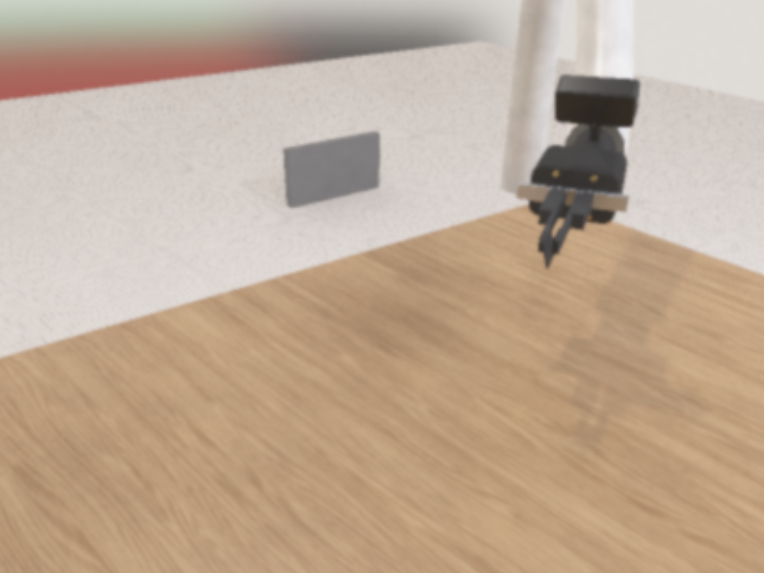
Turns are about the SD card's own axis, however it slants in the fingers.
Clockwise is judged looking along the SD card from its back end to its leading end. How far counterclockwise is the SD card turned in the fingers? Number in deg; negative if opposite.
-17
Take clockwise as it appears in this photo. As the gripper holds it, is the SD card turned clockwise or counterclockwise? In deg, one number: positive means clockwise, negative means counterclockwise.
-17
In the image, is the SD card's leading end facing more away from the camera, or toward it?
toward
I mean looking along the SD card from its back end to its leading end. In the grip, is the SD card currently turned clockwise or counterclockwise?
clockwise
